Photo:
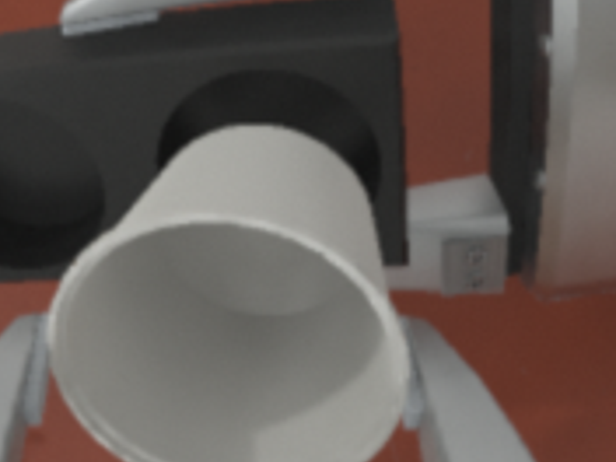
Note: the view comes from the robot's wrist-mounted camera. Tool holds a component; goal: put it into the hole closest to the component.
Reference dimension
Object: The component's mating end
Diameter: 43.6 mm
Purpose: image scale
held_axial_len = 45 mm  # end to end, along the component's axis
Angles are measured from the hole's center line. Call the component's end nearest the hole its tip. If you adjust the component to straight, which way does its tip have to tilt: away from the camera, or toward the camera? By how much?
Toward the camera, 6 degrees
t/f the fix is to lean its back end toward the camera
false
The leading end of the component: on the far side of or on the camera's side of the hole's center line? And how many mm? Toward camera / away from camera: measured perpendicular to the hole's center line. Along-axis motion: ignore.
3 mm to the far side
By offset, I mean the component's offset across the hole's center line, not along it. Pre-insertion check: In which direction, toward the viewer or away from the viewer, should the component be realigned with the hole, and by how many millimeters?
Toward the viewer, 3 mm
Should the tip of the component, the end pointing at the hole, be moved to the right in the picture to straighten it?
No
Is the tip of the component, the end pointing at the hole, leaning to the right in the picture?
Yes
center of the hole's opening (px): (268, 170)
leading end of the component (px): (261, 226)
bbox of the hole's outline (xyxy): [156, 69, 381, 258]
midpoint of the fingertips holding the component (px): (222, 324)
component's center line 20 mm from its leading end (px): (246, 284)
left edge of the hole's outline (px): (156, 157)
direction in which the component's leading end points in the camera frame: [0.22, -0.56, 0.80]
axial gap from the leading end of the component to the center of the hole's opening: 15 mm
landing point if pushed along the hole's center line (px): (266, 182)
